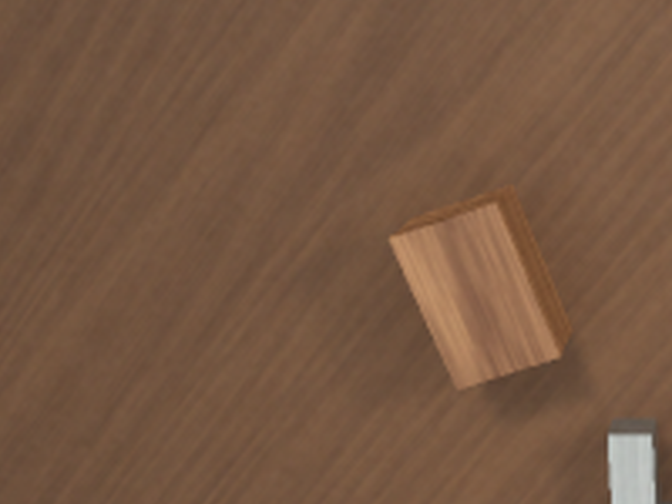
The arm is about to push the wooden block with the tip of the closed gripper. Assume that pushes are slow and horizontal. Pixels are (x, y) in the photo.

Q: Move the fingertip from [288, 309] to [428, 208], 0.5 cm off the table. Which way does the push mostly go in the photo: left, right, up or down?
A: right

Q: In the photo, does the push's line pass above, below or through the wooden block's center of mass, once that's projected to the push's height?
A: Above it

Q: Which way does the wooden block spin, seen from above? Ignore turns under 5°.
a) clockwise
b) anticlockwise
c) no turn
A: a
